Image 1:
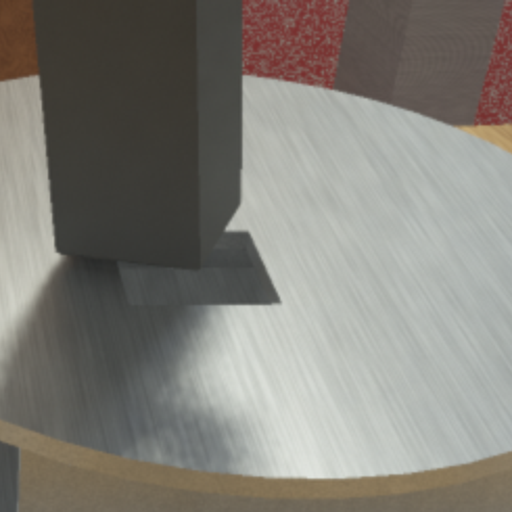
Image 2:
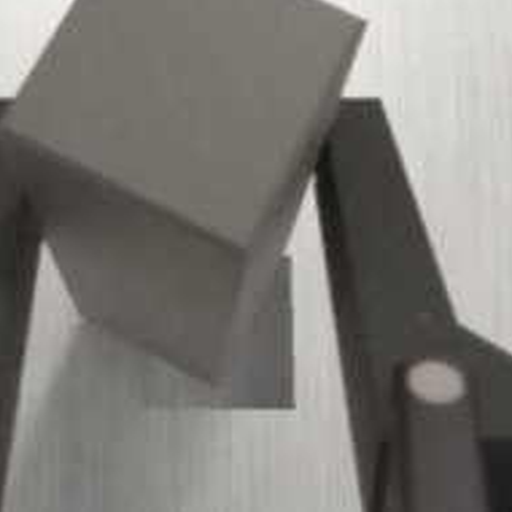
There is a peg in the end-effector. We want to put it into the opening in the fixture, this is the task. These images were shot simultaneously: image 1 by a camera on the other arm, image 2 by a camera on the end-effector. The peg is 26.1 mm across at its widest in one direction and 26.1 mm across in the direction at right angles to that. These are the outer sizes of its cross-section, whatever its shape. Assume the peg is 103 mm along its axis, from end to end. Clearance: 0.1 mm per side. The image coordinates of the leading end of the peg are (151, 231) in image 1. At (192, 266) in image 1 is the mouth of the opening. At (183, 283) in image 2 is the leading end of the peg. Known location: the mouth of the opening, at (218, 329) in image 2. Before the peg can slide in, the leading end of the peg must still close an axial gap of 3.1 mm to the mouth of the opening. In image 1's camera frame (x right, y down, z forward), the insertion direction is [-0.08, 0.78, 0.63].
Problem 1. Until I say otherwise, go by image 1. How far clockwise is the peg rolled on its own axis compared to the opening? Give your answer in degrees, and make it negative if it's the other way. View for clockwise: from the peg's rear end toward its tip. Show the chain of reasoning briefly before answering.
Across its tip, its midline runs from (86, 224) to (217, 238)
Matched to the opening, that would run from (82, 238) to (218, 223)
So it's rolled about 28° clockwise
Answer: 28

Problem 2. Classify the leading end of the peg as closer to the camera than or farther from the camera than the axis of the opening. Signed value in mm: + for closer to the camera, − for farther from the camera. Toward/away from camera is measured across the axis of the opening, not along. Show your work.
Tip at (151, 231), opening at (192, 266)
Gap along the axis ≈ 3.1 mm
Pushed straight in, it lands at (149, 246)
Its miss has a component of 14.7 px farther from the camera
Scale that way ≈ 2.69 px/mm
Offset = 14.7 / 2.69 = 5.5 mm
Answer: -5.5

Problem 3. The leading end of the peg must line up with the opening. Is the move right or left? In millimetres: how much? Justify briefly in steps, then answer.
Tip at (151, 231), opening at (192, 266)
Gap along the axis ≈ 3.1 mm
Pushed straight in, it lands at (149, 246)
Its miss has a component of 44.9 px left
Scale that way ≈ 5.65 px/mm
Offset = 44.9 / 5.65 = 7.9 mm
Answer: 7.9 mm right

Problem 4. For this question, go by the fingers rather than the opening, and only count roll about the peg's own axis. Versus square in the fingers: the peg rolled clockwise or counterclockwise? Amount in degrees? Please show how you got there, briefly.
Across its tip, its midline runs from (86, 224) to (217, 238)
Square in the fingers, that would run from (82, 238) to (218, 223)
So it's rolled about 28° clockwise
Answer: 28° clockwise

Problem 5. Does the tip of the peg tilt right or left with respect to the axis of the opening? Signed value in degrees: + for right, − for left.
7

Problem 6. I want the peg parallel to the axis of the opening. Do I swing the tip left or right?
Left
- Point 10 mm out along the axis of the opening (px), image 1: (198, 214)
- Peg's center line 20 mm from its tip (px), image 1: (146, 122)
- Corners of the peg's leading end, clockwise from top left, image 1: (109, 195), (236, 208), (197, 270), (61, 254)
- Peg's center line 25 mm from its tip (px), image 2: (183, 252)
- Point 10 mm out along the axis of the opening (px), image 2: (227, 321)
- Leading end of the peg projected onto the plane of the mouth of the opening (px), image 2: (181, 286)
